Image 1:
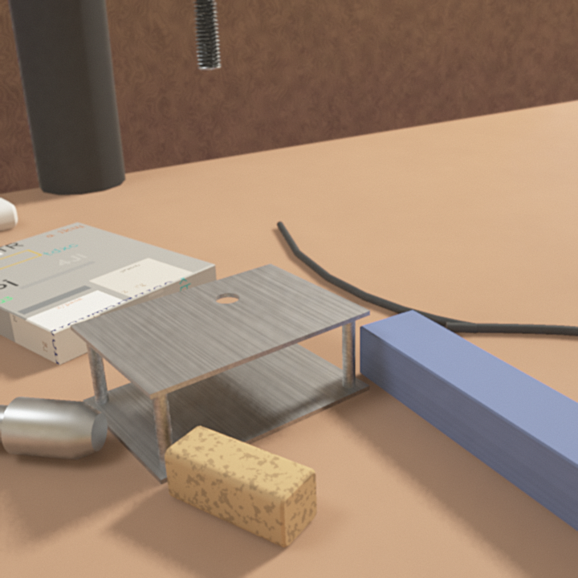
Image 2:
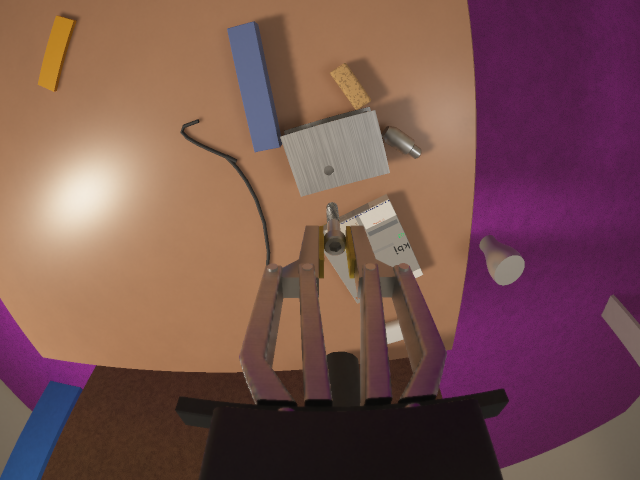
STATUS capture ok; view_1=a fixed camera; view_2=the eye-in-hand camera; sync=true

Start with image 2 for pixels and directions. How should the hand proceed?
It's lined up and straight, so guide it straight in.
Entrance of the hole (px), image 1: (227, 298)
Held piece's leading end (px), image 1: (209, 68)
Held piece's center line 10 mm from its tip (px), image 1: (207, 36)
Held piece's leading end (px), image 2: (332, 207)
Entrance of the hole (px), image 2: (328, 170)
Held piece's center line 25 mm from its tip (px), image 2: (333, 223)
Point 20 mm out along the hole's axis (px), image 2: (329, 177)
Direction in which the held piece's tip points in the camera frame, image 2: [0.00, -0.50, 0.87]
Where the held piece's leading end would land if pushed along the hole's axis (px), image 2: (328, 170)
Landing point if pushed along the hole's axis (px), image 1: (226, 298)
